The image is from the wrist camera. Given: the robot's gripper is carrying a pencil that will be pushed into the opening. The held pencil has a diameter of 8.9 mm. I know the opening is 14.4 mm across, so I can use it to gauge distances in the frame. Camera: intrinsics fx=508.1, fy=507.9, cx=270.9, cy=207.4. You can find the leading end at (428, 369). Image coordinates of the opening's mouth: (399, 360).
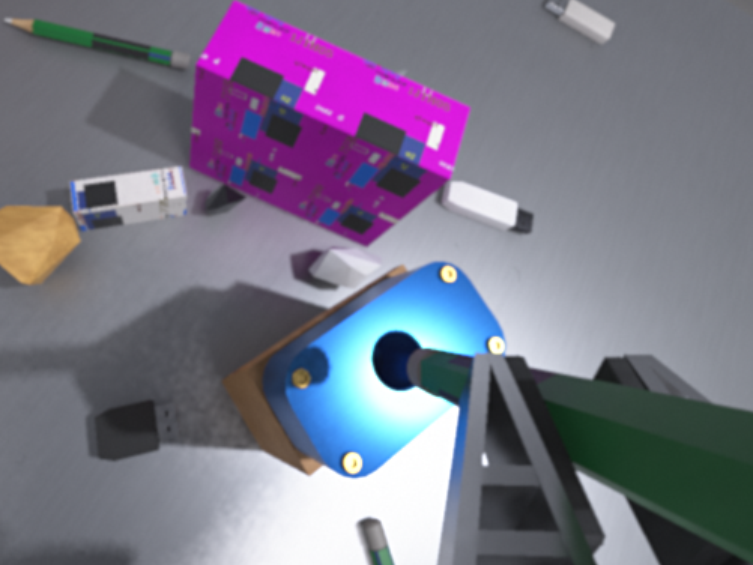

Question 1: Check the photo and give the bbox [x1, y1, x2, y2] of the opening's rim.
[373, 332, 424, 389]

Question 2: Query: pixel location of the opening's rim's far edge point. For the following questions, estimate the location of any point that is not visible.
(424, 360)

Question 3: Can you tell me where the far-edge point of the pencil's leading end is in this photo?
(445, 369)

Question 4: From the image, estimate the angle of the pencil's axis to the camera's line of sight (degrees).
15°

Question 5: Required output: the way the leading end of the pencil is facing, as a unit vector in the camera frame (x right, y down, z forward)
[0.04, 0.22, 0.98]

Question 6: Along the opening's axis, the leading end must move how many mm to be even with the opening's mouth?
27.4 mm

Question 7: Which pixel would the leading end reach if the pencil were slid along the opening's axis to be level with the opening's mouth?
(374, 368)

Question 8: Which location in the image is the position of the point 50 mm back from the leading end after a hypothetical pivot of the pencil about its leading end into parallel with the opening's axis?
(649, 372)

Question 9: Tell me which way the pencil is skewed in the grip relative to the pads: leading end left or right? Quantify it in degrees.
0°

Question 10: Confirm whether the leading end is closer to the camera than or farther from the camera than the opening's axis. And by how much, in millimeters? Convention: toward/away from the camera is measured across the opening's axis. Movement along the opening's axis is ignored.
Closer, 7.1 mm

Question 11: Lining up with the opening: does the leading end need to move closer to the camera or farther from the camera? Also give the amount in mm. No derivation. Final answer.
Farther, 7.1 mm

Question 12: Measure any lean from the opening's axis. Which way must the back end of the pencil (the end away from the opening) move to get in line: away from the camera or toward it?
Away from the camera

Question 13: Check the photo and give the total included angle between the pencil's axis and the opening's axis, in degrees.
16°
